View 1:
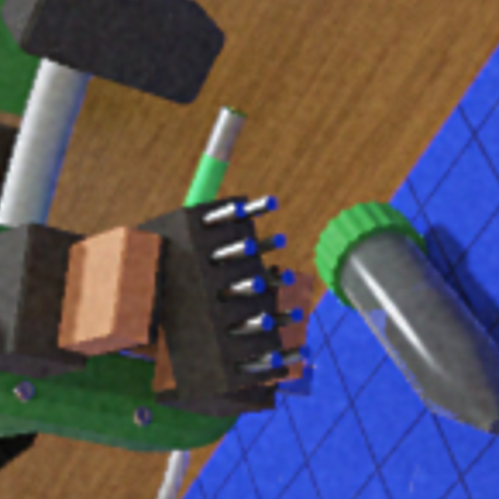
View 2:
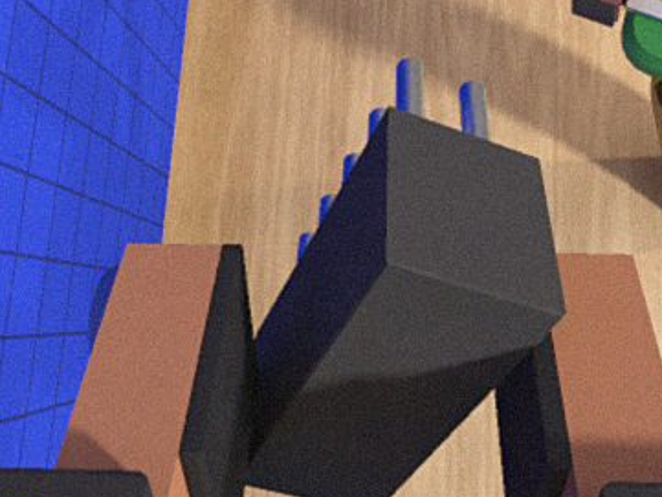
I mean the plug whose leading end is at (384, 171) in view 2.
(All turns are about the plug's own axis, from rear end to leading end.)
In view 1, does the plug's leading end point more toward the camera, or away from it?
Toward

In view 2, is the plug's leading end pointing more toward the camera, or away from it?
Away

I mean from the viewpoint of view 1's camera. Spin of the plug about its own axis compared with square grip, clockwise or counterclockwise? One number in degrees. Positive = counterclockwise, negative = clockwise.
23

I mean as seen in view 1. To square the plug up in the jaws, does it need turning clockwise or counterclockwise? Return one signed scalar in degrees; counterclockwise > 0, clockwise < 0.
-23
